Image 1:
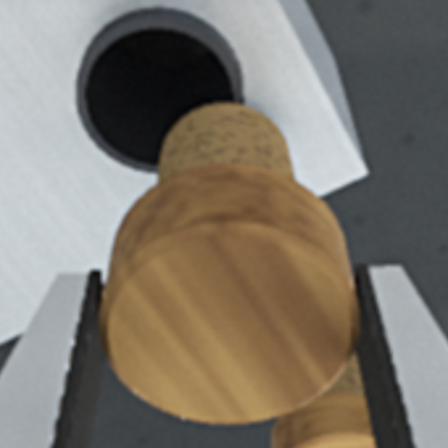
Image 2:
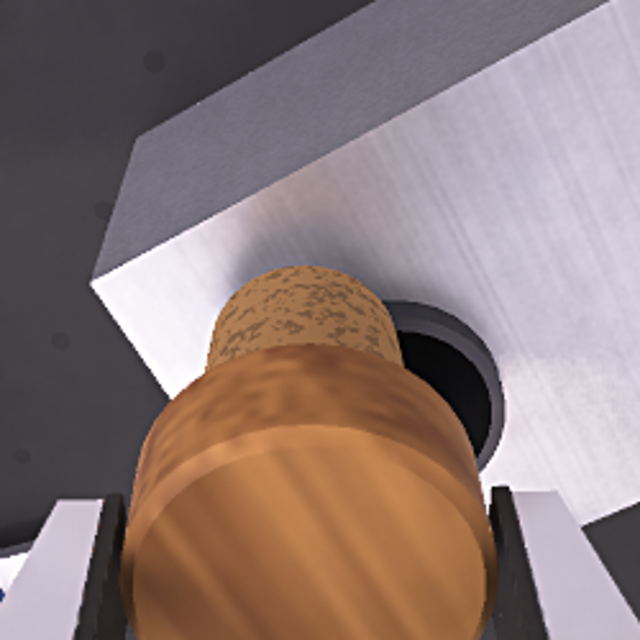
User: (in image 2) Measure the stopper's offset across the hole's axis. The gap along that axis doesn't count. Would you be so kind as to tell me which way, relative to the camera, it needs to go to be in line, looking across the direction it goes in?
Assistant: Away from the camera

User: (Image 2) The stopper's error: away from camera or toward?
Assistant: Toward the camera.

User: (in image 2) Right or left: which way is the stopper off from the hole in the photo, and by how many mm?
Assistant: Left, 7.7 mm
